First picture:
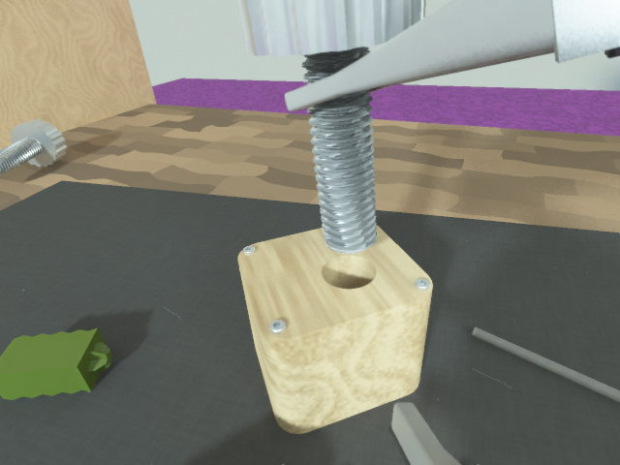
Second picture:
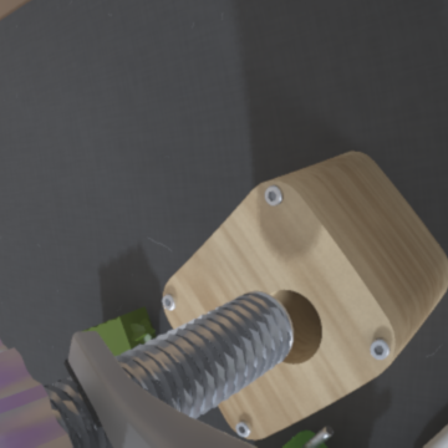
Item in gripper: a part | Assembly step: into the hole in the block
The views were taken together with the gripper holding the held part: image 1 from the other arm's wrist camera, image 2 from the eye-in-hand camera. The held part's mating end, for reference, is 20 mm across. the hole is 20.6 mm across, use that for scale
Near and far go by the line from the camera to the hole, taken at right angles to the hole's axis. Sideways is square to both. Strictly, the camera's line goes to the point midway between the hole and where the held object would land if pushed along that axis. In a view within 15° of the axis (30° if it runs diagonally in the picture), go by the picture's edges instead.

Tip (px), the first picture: [350, 239]
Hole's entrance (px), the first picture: [348, 271]
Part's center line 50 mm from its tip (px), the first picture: [339, 101]
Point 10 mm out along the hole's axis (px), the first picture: [348, 249]
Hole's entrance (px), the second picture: [288, 327]
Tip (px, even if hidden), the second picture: [262, 327]
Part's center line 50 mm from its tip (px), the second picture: [95, 418]
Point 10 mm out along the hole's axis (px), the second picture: [267, 342]
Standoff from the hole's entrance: 11.3 mm
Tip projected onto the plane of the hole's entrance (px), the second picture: [287, 311]
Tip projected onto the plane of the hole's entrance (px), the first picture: [350, 264]
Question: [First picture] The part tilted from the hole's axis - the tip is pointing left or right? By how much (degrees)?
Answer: Right, 3°
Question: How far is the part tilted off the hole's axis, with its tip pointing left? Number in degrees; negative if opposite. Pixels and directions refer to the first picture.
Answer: -3
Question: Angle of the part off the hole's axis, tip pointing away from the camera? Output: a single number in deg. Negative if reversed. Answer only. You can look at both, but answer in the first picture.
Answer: 1
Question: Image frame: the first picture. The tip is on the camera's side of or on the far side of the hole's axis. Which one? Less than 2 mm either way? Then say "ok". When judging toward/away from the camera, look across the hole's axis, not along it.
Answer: Far side
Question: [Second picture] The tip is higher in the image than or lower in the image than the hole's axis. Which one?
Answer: Higher
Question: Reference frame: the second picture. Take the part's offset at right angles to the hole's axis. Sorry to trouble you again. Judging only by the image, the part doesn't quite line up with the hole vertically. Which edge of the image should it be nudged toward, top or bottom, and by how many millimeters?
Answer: Bottom, 3.8 mm
